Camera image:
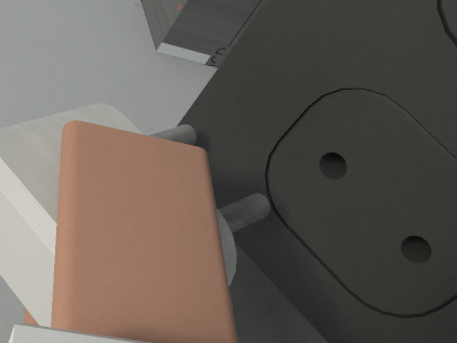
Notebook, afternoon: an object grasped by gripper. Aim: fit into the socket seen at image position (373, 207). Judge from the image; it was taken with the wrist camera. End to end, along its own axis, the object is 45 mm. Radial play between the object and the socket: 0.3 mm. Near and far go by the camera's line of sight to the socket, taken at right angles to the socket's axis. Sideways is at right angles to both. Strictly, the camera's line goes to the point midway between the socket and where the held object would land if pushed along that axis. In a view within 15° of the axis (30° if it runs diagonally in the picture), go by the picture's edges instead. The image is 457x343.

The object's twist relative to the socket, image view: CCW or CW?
CCW
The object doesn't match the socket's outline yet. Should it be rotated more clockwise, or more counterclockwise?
It should be rotated more clockwise.
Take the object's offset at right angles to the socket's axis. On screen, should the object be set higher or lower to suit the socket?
lower
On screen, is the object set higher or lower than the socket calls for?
higher
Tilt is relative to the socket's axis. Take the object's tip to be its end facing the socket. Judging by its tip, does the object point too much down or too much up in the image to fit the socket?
down
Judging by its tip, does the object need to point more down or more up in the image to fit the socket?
up
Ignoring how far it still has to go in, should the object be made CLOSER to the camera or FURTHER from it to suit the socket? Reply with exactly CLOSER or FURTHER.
CLOSER
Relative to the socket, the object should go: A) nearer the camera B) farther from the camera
A
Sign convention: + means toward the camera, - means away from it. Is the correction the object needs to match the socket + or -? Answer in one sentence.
The correction is +.
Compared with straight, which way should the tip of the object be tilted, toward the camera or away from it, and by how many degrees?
Away from the camera, 5°
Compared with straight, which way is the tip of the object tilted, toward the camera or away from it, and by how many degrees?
Toward the camera, 5°
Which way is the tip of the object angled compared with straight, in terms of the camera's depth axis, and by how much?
Toward the camera, 5°
